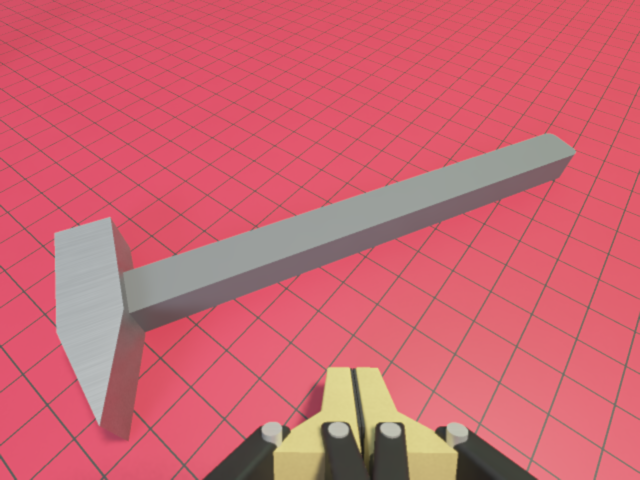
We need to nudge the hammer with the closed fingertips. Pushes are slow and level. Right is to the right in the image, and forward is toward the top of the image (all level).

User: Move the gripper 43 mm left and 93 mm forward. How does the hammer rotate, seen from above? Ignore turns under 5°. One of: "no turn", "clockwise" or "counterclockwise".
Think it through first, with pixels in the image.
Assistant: The push goes from (352, 391) to (248, 185).
In the image, it goes mostly up.
The center of mass is at (150, 288).
The push's line passes right of the center of mass.
Pushing up, right of the center of mass, turns it counterclockwise.
Answer: counterclockwise
